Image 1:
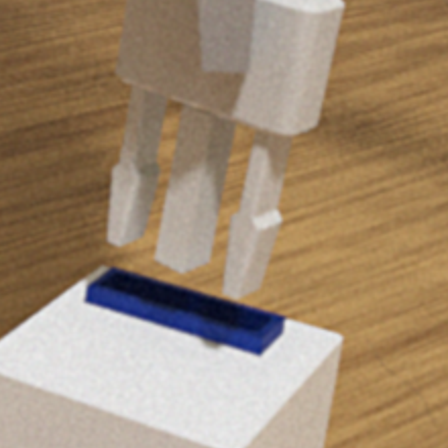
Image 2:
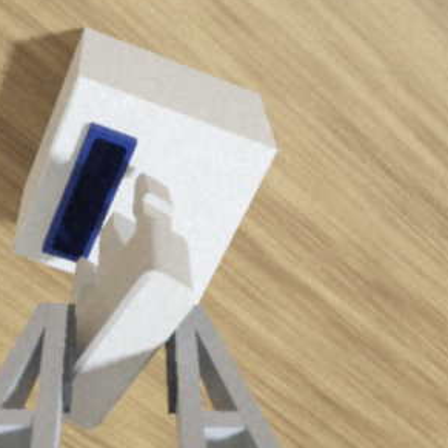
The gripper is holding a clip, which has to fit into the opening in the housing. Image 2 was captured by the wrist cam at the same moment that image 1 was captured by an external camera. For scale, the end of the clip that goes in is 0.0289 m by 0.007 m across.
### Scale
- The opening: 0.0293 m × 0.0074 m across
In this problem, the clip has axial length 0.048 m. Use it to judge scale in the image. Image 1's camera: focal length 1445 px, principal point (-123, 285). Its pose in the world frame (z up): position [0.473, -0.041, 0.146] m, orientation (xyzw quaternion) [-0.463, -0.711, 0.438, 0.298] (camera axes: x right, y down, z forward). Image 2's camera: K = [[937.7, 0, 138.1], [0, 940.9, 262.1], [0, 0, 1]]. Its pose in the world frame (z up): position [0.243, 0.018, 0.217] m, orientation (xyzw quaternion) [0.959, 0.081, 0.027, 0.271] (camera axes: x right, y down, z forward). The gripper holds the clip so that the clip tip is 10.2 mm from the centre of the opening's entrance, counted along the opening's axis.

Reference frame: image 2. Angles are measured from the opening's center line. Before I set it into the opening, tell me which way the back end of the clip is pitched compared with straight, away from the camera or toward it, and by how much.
Toward the camera by 3°

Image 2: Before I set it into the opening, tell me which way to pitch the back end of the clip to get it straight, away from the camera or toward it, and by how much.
Away from the camera by 3°

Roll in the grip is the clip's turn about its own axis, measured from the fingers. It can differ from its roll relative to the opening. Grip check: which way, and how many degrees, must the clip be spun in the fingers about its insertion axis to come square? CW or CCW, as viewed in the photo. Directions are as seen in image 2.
CCW 32°

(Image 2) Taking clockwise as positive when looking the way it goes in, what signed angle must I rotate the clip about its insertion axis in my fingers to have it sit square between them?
-32°

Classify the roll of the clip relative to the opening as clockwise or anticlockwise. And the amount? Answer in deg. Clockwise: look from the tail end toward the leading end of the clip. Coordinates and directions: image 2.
clockwise, 11°

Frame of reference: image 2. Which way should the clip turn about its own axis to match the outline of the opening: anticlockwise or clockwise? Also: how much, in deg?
anticlockwise, 11°

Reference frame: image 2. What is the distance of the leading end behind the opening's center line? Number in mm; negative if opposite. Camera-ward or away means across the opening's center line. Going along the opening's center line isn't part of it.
1

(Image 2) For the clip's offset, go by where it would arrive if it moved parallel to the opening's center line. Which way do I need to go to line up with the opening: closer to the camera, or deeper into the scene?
Closer to the camera.
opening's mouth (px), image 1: (184, 301)
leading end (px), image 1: (181, 263)
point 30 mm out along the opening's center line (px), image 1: (204, 135)
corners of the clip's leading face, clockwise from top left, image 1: (105, 240), (131, 230), (261, 287), (236, 299)
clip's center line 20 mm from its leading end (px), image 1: (203, 149)
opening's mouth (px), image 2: (87, 200)
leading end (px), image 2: (121, 228)
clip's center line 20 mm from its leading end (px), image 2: (120, 274)
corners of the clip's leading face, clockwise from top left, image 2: (141, 171), (169, 188), (102, 281), (74, 266)
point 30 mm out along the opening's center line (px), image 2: (82, 274)
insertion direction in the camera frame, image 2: [-0.01, -0.52, 0.85]
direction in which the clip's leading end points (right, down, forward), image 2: [-0.01, -0.47, 0.88]
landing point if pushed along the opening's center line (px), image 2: (121, 204)
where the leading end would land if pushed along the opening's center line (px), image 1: (174, 319)

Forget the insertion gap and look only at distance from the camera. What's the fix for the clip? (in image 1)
Move it away from the camera.

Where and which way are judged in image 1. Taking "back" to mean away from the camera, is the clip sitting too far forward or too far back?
too far forward
